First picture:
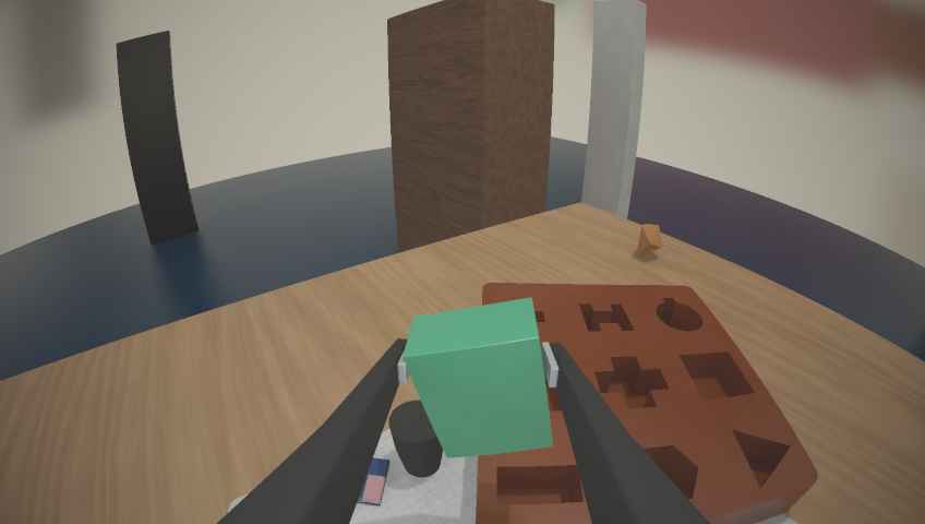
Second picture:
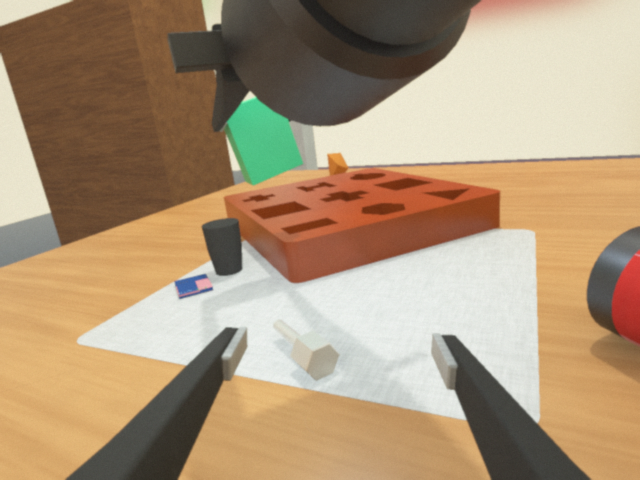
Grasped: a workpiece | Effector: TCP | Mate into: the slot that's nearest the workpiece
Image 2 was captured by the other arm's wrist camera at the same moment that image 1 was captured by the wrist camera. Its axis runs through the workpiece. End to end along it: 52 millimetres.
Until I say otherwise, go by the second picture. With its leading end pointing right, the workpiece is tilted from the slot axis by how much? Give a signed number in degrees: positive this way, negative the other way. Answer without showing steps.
12
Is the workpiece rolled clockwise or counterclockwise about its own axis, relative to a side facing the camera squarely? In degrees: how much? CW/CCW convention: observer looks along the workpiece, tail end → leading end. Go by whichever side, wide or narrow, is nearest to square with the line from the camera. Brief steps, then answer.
Across its leading end, its midline runs from (249, 184) to (298, 162)
Square to the camera, that would run from (248, 183) to (300, 163)
So it's rolled about 15° counterclockwise
So: counterclockwise, 15 degrees
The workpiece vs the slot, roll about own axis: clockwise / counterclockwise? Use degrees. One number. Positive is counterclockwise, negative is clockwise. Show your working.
Across its leading end, its midline runs from (249, 184) to (298, 162)
Matched to the slot, that would run from (249, 184) to (298, 162)
So it's rolled about 0°
So: 0
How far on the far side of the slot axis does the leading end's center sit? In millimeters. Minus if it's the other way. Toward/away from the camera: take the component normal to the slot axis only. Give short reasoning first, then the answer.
The second picture: leading end at (274, 173), slot at (309, 225)
The first picture: leading end at (499, 432), slot at (539, 484)
Let g be the gap along the axis, d the offset away from the second picture's camera, and s the offset to the right in the second picture
s ≈ -20.3 mm
In the second picture it looks 40.3 mm out along the axis: 0.96 g + 0.27 d + 0.01 s = 40.3
In the first picture it looks 15.9 mm out along the axis: 0.52 g + 0.86 d - 0.01 s = 15.9
Solving: g = 44.7 mm, d = -8.7 mm
So: -8.7
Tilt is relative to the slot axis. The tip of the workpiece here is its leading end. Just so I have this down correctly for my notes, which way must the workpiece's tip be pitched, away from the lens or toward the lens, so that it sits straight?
Toward
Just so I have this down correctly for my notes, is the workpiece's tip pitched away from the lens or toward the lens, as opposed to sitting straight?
Away
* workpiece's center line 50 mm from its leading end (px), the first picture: (471, 332)
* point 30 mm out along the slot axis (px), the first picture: (549, 449)
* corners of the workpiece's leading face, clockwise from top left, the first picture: (451, 417), (547, 405), (553, 446), (447, 458)
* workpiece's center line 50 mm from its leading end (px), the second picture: (247, 104)
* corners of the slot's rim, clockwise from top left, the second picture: (280, 228), (327, 217), (338, 223), (289, 234)
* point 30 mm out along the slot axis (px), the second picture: (304, 187)
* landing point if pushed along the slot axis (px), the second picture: (283, 232)
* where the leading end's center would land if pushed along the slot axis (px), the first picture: (492, 487)
